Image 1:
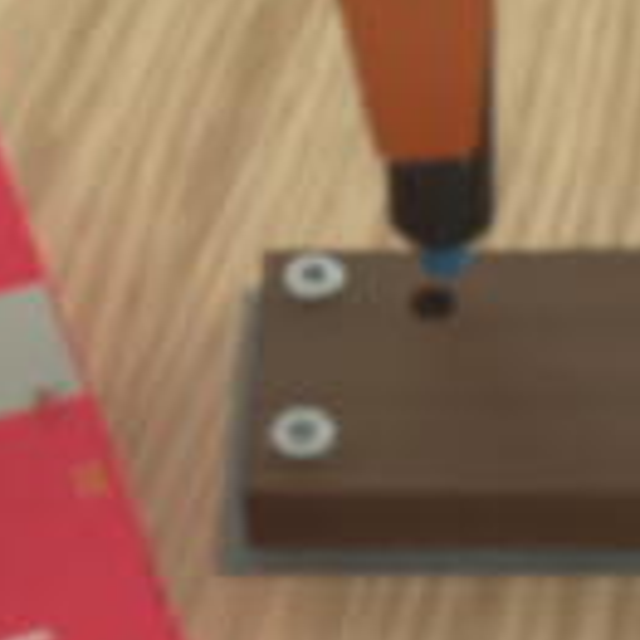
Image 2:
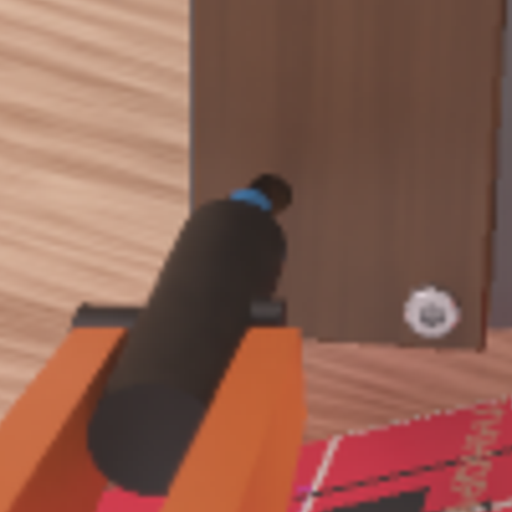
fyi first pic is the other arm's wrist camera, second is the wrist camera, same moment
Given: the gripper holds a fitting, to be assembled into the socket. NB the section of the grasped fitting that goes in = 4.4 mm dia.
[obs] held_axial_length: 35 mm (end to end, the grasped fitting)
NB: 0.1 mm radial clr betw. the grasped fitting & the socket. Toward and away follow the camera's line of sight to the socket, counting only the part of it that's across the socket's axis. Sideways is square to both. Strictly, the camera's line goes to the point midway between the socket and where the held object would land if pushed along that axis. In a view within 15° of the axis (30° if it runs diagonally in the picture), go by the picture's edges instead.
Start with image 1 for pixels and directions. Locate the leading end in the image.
(443, 262)
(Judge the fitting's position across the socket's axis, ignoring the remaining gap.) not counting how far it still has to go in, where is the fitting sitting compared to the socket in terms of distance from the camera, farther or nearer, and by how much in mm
farther, 1 mm
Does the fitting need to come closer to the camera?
Yes.
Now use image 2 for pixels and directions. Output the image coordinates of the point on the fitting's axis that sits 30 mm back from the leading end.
(170, 399)
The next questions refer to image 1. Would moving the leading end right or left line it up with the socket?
left
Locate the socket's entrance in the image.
(433, 303)
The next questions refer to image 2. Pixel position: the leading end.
(248, 208)
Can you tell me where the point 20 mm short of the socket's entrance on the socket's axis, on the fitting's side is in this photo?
(217, 307)
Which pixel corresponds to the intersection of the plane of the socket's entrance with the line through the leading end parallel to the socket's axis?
(259, 185)
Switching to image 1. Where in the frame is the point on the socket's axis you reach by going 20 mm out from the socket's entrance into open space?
(427, 152)
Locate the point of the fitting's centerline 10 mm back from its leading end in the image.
(440, 190)
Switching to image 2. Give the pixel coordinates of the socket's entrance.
(269, 194)
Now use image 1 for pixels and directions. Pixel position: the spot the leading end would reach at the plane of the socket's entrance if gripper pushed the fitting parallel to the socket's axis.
(444, 295)
